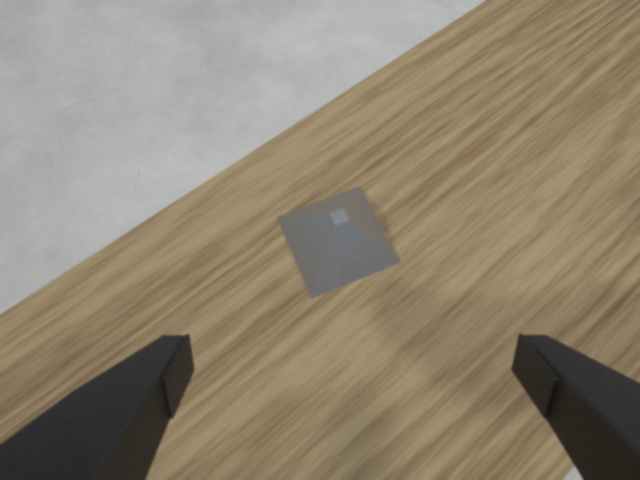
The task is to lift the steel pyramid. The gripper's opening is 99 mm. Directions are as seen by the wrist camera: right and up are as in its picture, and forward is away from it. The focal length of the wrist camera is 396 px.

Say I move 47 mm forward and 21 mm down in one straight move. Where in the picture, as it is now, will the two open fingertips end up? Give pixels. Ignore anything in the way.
(228, 369) and (460, 368)

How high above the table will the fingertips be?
42 mm

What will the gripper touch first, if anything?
Nothing
